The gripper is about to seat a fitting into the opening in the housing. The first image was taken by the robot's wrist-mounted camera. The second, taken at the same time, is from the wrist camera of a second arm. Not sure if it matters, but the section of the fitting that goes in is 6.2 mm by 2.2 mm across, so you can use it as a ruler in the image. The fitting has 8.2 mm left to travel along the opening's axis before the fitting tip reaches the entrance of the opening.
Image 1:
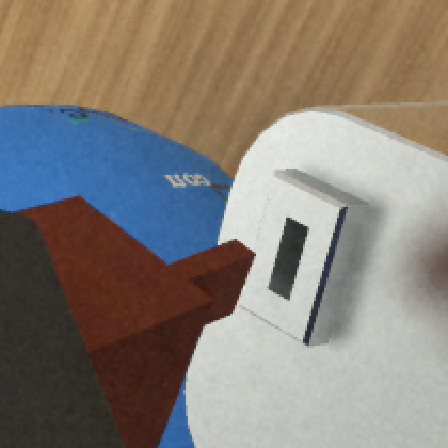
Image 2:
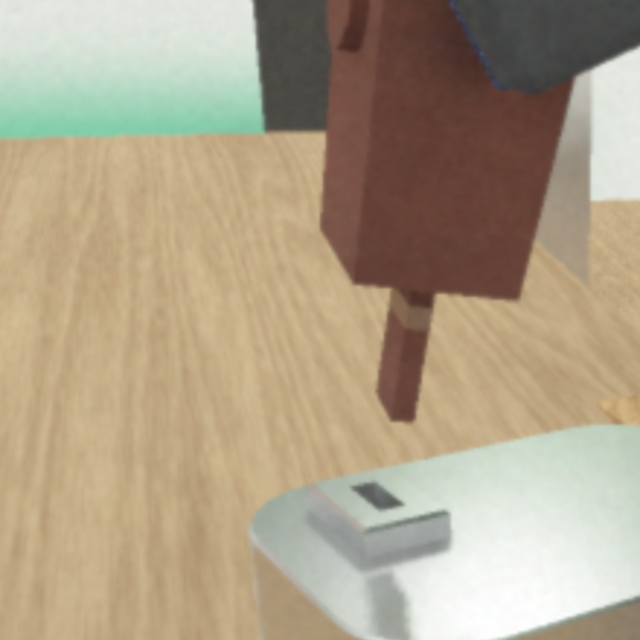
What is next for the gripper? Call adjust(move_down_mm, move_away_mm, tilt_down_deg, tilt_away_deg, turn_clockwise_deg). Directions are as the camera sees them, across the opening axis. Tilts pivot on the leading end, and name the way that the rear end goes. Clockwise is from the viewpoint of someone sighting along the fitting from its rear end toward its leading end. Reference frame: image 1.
adjust(-1.0, 2.0, -11, 4, -13)
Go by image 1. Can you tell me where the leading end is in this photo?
(235, 276)
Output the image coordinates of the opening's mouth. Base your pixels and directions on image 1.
(288, 258)
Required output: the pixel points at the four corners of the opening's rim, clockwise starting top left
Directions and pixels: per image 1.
(286, 216), (309, 227), (289, 300), (267, 288)
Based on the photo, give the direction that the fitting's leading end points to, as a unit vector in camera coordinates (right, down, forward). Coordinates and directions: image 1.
[0.76, -0.34, 0.56]
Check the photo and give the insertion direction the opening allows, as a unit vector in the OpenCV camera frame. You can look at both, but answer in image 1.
[0.84, -0.16, 0.53]
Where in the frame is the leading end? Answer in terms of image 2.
(394, 408)
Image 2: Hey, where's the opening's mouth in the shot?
(377, 496)
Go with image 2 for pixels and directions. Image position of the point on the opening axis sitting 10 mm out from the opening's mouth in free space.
(371, 394)
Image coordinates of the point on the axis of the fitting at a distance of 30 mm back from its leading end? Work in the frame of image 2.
(447, 70)
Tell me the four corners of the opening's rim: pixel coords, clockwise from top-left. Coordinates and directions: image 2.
(348, 486), (374, 481), (406, 505), (379, 511)
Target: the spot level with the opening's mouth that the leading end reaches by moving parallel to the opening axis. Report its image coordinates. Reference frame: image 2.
(398, 490)
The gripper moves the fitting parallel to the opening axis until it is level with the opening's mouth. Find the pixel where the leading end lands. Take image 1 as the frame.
(306, 268)
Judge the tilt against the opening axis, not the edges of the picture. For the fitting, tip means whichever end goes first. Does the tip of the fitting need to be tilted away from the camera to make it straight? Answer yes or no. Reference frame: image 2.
no
